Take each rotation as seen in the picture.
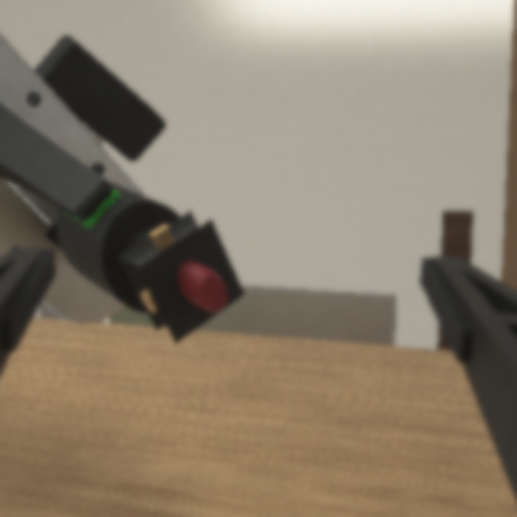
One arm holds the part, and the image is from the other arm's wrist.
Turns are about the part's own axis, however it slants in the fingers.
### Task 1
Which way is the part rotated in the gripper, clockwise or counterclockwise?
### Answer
Clockwise
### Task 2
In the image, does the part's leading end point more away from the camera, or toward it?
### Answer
Toward
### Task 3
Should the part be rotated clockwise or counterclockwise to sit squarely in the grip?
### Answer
Counterclockwise
